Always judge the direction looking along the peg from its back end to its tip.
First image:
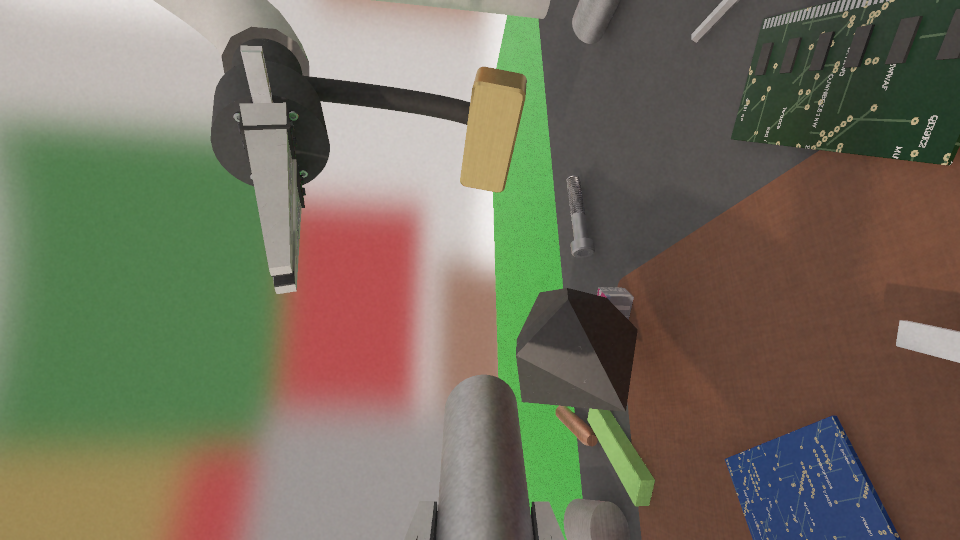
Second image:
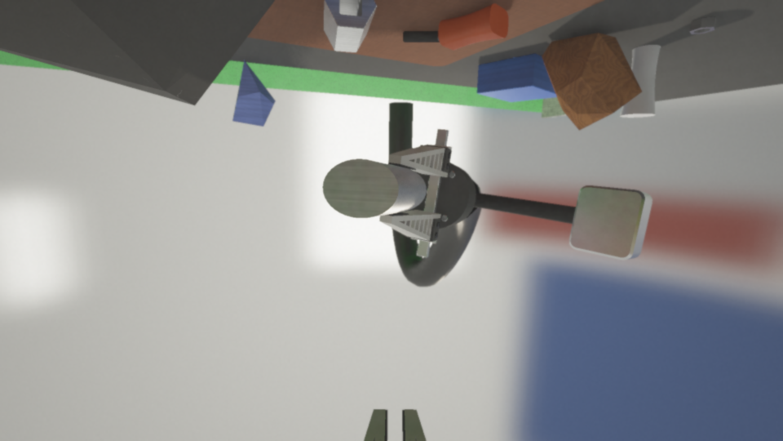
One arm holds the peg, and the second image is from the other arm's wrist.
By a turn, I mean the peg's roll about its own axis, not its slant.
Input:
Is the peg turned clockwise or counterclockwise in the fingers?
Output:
clockwise
